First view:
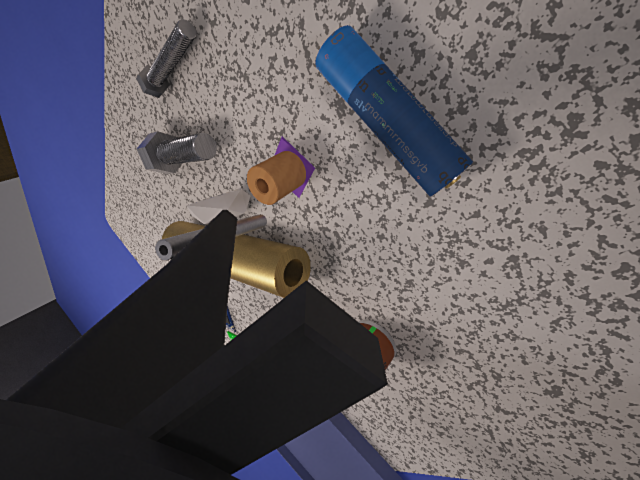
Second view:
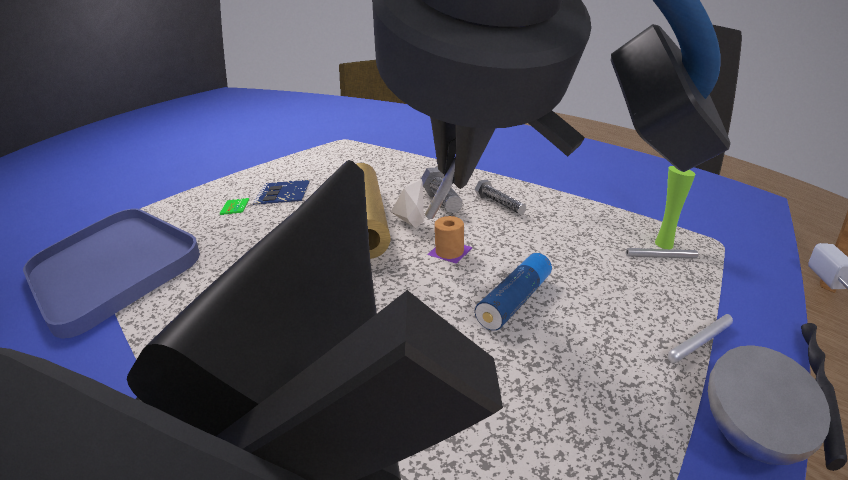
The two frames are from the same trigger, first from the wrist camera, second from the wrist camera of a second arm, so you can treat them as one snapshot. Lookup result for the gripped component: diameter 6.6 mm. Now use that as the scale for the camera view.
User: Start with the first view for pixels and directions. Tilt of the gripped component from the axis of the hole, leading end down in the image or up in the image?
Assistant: down

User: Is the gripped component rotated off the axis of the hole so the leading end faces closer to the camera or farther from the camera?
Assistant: farther

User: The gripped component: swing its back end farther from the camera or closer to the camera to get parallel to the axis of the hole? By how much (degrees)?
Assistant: 27 degrees farther

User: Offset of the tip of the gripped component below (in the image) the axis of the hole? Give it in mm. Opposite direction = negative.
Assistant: +13.6

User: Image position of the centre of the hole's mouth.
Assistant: (261, 186)

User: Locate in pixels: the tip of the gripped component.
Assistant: (260, 220)

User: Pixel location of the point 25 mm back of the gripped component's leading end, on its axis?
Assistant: (233, 229)

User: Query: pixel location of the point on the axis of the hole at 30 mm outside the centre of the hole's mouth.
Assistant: (214, 214)

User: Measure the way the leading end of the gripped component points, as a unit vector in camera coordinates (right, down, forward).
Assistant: [0.29, -0.19, 0.94]

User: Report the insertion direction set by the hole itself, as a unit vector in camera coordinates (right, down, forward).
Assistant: [0.55, -0.50, 0.67]

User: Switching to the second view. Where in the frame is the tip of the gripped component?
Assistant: (429, 215)

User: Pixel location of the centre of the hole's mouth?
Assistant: (449, 223)

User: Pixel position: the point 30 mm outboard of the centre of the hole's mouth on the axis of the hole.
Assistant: (448, 183)

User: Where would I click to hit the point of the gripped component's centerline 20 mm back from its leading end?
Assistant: (440, 194)

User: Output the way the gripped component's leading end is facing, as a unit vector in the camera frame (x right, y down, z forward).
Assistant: [-0.35, 0.62, 0.70]

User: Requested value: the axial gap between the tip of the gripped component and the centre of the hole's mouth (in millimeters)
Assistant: 9.4

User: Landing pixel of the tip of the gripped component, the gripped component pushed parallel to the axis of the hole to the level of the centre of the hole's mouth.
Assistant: (430, 227)

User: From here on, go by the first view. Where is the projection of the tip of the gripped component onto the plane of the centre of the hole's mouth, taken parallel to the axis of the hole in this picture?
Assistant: (273, 212)

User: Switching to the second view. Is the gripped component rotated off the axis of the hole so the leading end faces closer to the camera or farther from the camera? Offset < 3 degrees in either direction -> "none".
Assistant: farther

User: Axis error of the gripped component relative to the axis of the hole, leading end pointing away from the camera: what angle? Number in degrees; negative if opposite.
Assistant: +16
